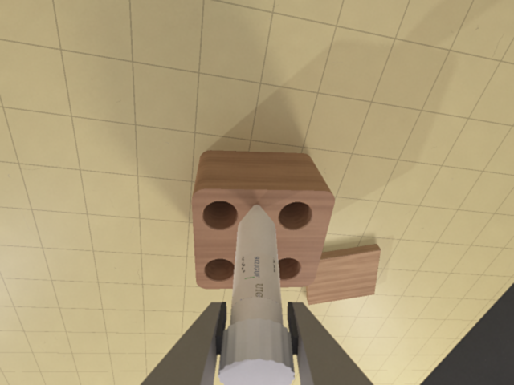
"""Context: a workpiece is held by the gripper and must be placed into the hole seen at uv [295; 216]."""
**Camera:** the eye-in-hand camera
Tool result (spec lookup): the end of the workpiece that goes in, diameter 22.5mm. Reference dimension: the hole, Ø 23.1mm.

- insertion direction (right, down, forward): [-0.09, -0.52, 0.85]
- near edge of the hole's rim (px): [292, 202]
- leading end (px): [256, 208]
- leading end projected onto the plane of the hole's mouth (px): [256, 207]

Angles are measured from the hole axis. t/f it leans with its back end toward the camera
false

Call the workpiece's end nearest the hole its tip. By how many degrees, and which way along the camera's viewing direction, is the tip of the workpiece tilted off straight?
2° toward the camera

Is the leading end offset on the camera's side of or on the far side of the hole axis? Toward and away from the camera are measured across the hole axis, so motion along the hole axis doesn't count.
camera's side

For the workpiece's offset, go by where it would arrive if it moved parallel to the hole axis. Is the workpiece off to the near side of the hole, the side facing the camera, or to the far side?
near

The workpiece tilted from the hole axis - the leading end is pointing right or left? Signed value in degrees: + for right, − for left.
6

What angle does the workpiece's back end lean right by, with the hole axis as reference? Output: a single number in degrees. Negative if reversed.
-6
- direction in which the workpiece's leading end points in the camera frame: [0.00, -0.57, 0.82]
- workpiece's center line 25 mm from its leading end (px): [256, 234]
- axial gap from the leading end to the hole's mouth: 0.4 mm
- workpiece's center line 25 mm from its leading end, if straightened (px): [260, 232]
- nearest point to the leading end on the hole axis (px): [295, 216]
